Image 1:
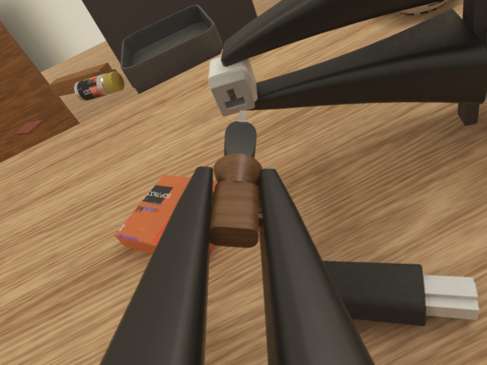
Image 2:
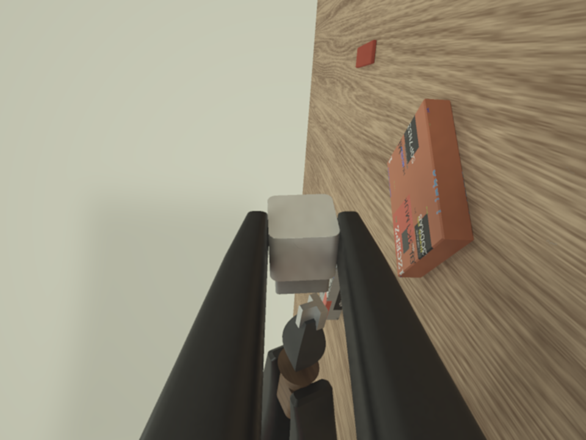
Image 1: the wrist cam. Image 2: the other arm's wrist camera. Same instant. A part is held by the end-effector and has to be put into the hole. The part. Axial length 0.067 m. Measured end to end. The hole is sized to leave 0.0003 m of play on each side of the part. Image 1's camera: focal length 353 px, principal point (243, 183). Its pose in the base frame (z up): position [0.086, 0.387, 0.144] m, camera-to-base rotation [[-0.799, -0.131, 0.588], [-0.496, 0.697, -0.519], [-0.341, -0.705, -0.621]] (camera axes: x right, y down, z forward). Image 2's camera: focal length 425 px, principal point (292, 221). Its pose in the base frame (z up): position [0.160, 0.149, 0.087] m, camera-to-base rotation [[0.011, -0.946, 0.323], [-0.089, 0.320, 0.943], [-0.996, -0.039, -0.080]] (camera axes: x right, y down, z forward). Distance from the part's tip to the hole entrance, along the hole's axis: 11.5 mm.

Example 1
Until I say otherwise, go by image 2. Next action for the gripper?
Tilt the part's rear end 6° right, pivoting on its tip. Roll it 22° counterclockwise, as seen from its rear end. Move the part 4.1 mm left and 2.1 mm away from the camera. Then guide it straight in.
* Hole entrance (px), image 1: (233, 98)
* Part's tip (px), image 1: (242, 118)
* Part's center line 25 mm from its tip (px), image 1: (239, 152)
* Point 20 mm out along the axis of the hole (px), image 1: (233, 125)
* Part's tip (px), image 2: (311, 304)
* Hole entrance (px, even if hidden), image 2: (300, 274)
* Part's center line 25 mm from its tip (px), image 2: (302, 347)
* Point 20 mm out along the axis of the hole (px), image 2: (299, 314)
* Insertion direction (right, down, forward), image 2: [0.01, -0.77, -0.64]
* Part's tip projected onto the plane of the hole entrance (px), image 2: (313, 280)
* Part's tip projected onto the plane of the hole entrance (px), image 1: (241, 103)
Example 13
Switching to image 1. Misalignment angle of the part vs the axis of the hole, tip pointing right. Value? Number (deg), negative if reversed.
3
